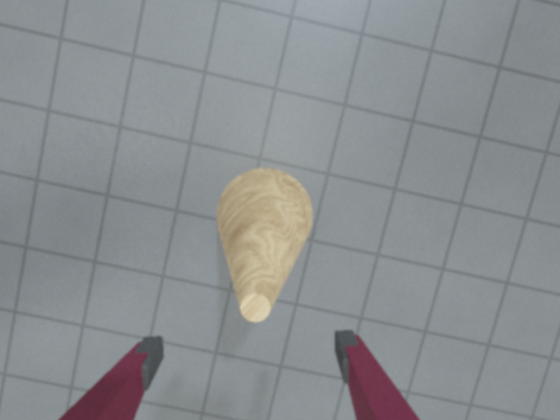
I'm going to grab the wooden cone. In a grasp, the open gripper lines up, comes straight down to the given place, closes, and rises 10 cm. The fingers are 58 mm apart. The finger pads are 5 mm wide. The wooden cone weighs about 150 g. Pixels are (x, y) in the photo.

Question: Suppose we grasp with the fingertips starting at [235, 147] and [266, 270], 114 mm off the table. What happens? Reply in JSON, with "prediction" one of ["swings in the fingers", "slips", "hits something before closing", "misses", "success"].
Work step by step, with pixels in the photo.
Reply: Way in: a finger hits the wooden cone at [260, 311].
Answer: {"prediction": "hits something before closing"}
